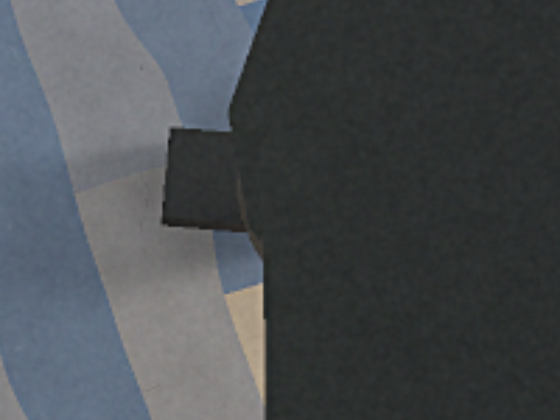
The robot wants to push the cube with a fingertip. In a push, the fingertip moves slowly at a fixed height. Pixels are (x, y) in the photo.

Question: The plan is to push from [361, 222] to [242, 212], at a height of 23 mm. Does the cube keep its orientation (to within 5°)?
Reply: No
